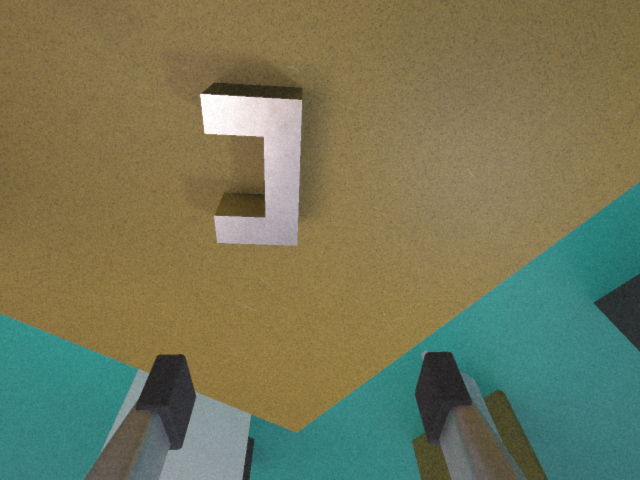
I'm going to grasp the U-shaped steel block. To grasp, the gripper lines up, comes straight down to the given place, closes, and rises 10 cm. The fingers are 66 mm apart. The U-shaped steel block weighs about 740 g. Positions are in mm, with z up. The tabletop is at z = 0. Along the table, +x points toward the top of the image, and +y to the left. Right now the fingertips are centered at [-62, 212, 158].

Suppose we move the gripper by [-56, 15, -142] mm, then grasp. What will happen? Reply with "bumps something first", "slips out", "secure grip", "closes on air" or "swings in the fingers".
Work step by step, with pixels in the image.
Open fingertips: [239, 252] and [333, 252]
Their height above the table: 16 mm
Way in: clear.
Between the pads: nothing. They close 8 mm to the side of it.
Answer: closes on air

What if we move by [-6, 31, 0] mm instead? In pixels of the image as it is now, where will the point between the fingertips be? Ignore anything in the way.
[201, 390]

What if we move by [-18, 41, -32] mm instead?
[202, 335]
